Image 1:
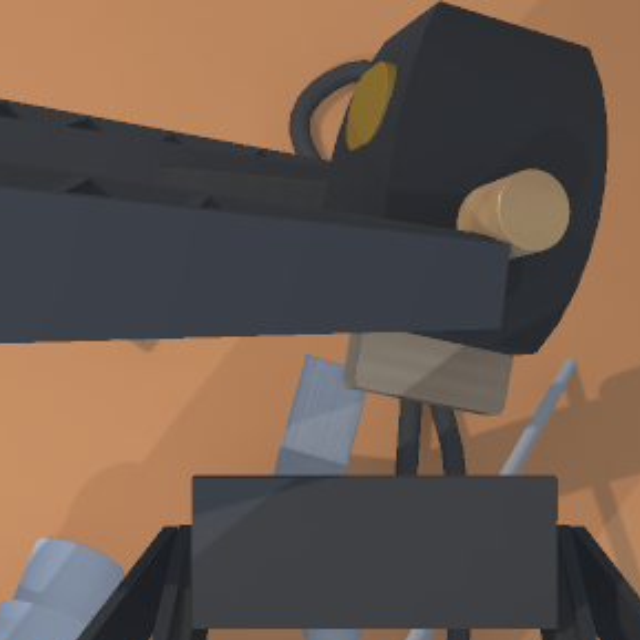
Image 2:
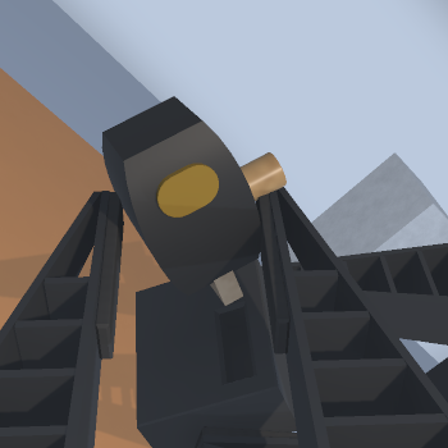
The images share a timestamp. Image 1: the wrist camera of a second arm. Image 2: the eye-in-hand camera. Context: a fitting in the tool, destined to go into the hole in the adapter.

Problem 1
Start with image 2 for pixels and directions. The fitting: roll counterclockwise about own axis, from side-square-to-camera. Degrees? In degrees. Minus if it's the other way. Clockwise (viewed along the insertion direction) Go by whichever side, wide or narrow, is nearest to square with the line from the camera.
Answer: 7

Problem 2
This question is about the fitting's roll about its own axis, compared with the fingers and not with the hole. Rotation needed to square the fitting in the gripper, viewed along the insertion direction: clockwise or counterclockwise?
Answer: Clockwise

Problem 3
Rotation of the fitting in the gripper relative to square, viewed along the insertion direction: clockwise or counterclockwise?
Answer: Counterclockwise

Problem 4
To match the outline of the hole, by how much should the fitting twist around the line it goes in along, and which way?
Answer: Clockwise, 20°.

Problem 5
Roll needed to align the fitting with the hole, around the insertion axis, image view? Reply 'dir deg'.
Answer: cw 20

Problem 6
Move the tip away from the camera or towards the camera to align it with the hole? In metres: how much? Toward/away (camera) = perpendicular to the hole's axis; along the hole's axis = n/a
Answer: 0.009 m towards

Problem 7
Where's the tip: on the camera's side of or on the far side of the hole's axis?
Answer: Far side

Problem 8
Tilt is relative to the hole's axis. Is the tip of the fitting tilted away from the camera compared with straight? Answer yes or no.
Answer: no

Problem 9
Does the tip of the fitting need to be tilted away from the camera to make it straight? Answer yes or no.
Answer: yes
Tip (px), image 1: (422, 401)
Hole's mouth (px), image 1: (332, 476)
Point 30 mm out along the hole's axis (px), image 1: (331, 195)
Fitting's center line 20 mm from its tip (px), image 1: (454, 216)
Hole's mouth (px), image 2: (234, 341)
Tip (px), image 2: (220, 282)
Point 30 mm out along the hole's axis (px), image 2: (182, 244)
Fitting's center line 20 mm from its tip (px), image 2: (185, 205)
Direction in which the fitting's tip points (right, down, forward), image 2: [0.35, 0.77, 0.53]
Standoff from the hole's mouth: 0.008 m
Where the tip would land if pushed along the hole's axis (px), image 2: (232, 306)
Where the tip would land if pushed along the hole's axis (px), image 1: (422, 476)

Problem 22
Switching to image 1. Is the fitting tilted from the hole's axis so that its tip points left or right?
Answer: Left
